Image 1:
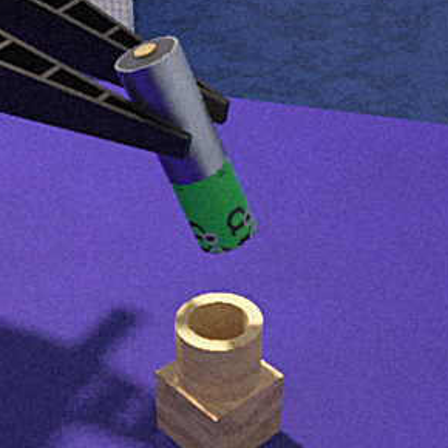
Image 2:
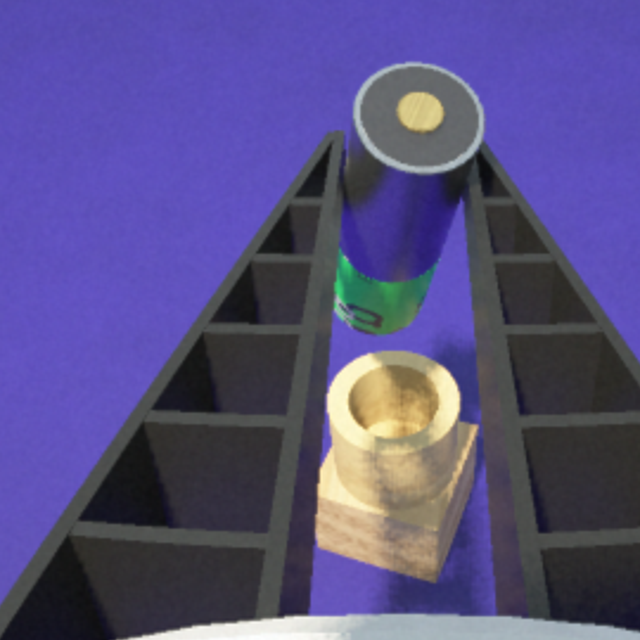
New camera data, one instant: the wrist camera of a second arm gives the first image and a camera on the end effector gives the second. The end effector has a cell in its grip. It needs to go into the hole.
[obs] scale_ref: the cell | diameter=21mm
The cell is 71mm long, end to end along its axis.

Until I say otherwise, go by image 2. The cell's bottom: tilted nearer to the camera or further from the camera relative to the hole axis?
Further
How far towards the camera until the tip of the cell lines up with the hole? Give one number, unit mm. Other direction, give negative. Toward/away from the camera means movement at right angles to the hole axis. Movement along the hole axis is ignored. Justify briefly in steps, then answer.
Image 2: bottom at (376, 291), hole at (393, 400)
Image 1: bottom at (228, 235), hole at (218, 320)
Let g be the gap along the axis, d the offset away from image 2's camera, and s the offset to the right in image 2
s ≈ -2.8 mm
In image 2 it looks 24.0 mm out along the axis: 0.6 g + 0.8 d + 0.01 s = 24.0
In image 1 it looks 29.3 mm out along the axis: 0.76 g - 0.28 d - 0.58 s = 29.3
Solving: g = 37.2 mm, d = 2.1 mm
Answer: 2.1
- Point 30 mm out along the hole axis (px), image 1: (218, 254)
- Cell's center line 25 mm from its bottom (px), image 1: (201, 175)
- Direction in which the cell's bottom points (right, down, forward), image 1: [0.34, 0.75, 0.56]
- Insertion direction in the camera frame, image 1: [-0.02, 0.78, 0.62]
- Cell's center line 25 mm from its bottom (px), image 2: (388, 241)
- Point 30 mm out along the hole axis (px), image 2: (390, 319)
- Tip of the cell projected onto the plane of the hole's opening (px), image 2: (381, 393)
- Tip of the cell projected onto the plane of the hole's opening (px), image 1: (227, 317)
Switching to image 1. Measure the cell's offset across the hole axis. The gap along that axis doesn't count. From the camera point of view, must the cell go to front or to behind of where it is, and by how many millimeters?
To front, 1.6 mm
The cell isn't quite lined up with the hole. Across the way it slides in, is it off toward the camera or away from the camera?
away
